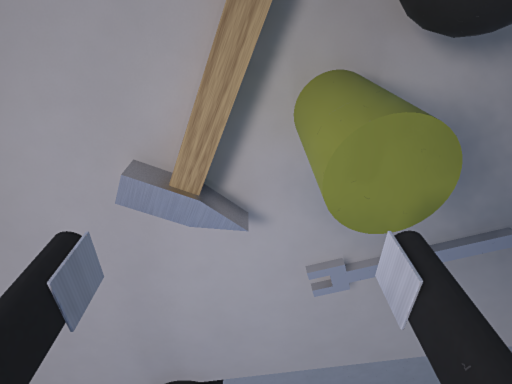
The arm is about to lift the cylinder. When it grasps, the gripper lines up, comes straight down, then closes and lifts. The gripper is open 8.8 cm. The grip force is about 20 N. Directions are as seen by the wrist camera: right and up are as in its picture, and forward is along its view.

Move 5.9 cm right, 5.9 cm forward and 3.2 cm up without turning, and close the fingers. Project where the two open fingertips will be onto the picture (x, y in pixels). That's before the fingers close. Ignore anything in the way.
(275, 167) and (448, 167)

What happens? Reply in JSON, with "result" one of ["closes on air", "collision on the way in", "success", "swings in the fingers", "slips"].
{"result": "success"}
